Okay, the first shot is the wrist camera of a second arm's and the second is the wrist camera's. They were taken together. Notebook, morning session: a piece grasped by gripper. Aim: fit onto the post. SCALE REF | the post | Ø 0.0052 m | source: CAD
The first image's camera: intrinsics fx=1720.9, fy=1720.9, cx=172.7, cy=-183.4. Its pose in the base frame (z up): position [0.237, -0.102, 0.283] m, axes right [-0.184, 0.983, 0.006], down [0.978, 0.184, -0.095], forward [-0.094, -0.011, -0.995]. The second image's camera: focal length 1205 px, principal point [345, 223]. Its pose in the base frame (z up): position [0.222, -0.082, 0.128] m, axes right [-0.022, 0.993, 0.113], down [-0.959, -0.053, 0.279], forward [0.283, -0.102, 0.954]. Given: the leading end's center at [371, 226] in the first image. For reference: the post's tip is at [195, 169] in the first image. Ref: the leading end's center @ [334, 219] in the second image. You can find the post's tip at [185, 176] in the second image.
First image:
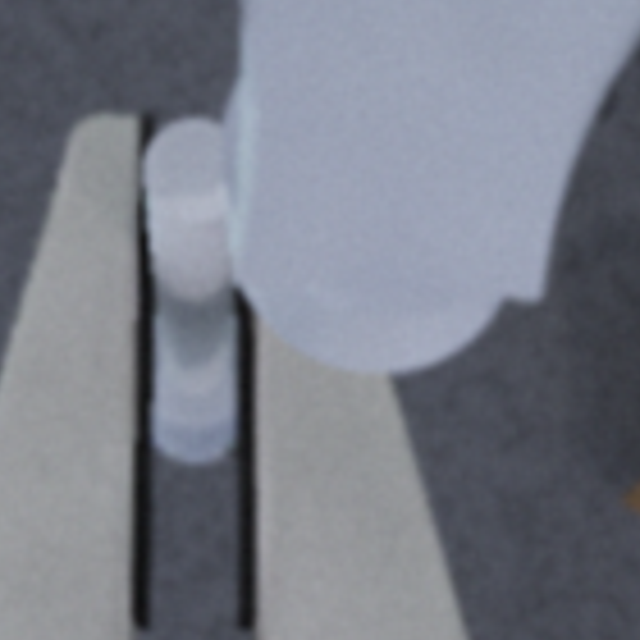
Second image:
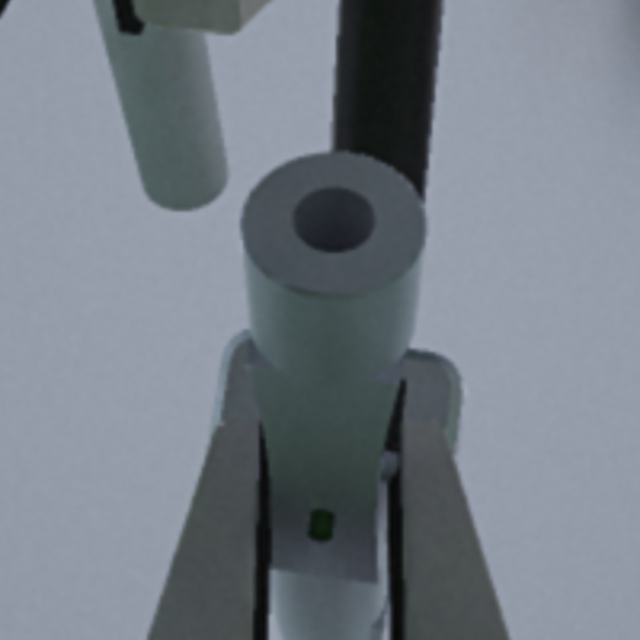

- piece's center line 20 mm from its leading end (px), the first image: [399, 74]
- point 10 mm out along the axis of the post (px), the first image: [195, 113]
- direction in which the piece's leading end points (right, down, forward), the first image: [0.05, 0.47, 0.88]
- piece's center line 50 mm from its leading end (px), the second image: [329, 527]
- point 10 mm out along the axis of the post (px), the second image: [206, 270]
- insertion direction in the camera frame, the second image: [-0.03, -0.59, -0.80]
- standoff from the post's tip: 0.9 cm
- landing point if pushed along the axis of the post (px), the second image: [328, 131]
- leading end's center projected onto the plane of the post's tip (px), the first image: [354, 268]
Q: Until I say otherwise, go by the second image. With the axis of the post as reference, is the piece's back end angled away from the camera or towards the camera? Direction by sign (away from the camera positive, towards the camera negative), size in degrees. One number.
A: -1
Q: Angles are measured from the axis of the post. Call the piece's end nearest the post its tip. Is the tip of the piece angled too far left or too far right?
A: Too far right
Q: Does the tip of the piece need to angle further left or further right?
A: Further left
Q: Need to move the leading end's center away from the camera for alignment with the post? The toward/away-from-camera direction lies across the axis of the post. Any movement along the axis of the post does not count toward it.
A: no
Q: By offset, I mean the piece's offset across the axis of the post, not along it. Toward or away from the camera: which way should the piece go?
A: Toward the camera
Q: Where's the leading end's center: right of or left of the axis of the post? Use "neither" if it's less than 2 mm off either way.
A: right
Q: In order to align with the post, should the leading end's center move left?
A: yes
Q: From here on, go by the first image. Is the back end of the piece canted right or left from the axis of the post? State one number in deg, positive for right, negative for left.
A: -2
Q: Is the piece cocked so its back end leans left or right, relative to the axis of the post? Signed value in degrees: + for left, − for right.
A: 2
